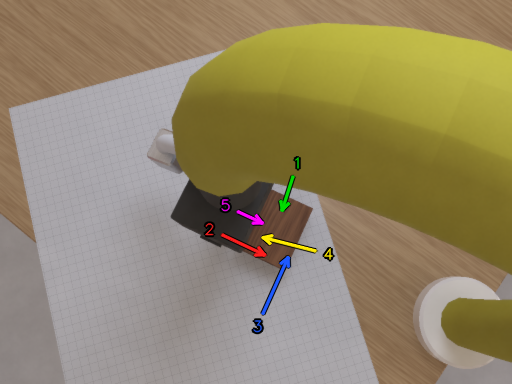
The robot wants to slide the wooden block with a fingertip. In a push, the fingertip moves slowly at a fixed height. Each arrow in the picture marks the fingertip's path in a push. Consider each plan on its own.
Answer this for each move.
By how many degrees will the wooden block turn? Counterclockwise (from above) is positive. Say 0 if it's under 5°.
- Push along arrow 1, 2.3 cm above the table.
0
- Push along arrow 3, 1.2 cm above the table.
17
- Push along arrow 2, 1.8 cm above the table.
34
